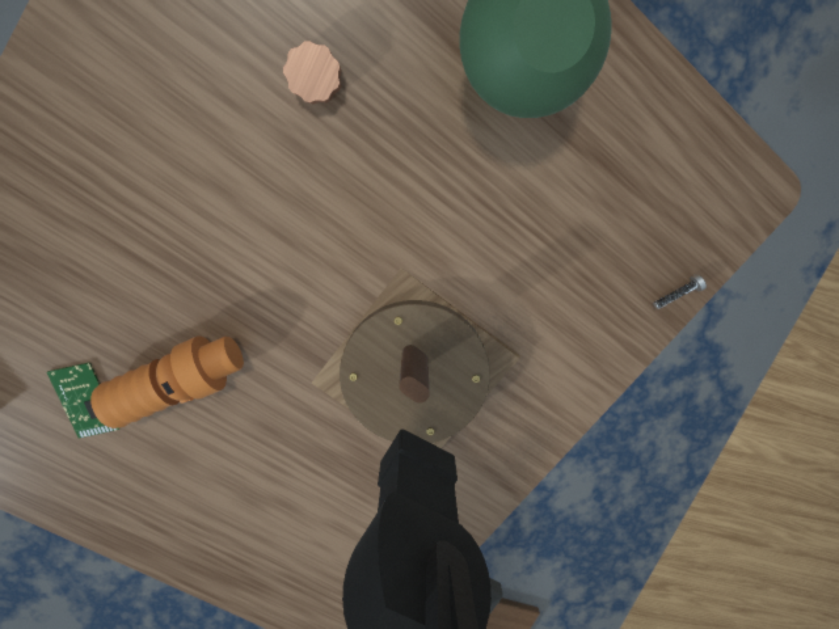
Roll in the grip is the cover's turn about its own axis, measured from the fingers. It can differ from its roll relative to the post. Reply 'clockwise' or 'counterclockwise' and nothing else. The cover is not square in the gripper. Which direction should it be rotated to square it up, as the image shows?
clockwise

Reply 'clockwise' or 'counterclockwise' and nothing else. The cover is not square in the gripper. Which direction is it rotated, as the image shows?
counterclockwise

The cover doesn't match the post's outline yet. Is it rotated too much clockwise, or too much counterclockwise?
It's rotated too much counterclockwise.

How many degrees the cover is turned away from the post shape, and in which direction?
8.0° counterclockwise

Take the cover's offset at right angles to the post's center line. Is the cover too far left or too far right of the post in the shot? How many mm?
Right, 1.7 mm

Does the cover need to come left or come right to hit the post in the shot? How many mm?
Left, 1.7 mm

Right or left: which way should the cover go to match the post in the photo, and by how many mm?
Left, 1.7 mm
